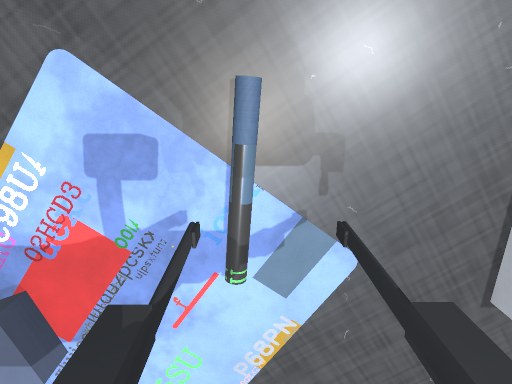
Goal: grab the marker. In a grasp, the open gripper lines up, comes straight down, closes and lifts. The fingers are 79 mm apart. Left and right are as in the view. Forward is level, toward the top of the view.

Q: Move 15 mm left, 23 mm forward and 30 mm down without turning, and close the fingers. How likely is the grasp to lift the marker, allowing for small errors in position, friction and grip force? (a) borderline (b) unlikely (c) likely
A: a
